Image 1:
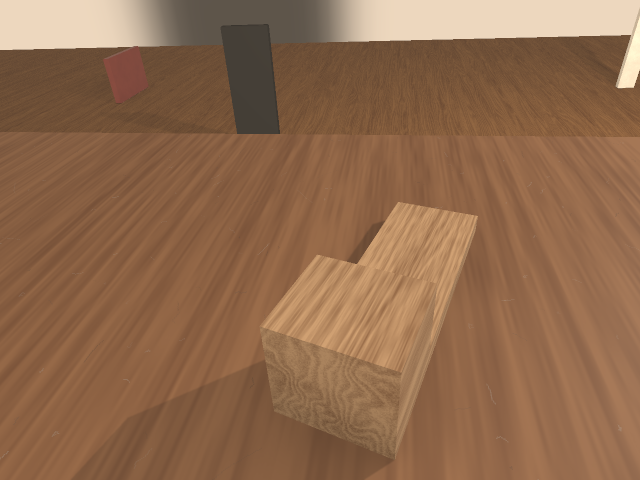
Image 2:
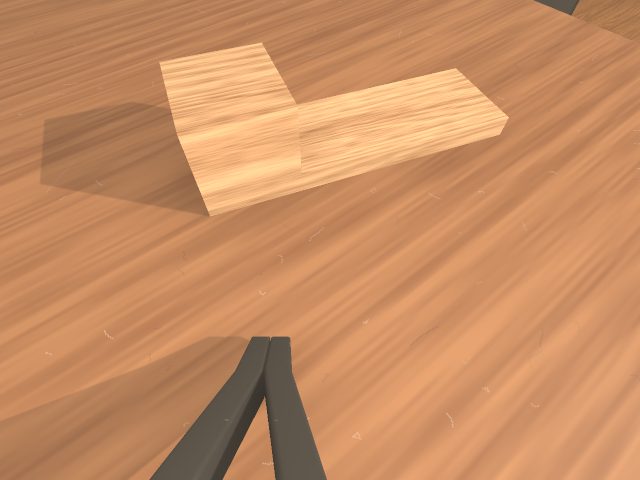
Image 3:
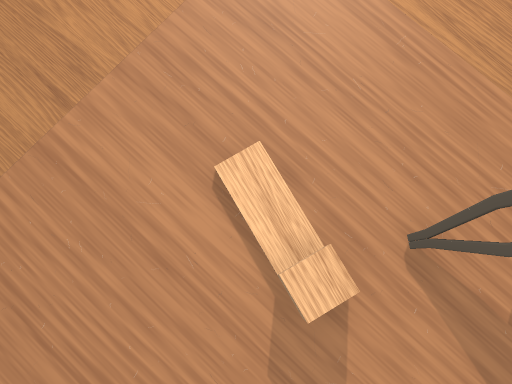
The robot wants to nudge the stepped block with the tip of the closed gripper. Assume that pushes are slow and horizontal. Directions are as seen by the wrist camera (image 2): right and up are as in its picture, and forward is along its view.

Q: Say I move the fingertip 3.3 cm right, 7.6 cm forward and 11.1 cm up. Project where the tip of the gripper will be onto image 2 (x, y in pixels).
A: (346, 116)

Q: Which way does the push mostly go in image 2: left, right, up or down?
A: up

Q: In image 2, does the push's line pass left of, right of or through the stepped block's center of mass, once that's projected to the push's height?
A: Right of it

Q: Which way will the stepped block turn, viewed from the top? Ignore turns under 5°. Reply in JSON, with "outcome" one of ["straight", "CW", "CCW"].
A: {"outcome": "CCW"}

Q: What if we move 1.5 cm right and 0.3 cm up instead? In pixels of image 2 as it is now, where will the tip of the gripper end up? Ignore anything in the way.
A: (313, 341)

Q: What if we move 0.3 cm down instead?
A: (271, 358)
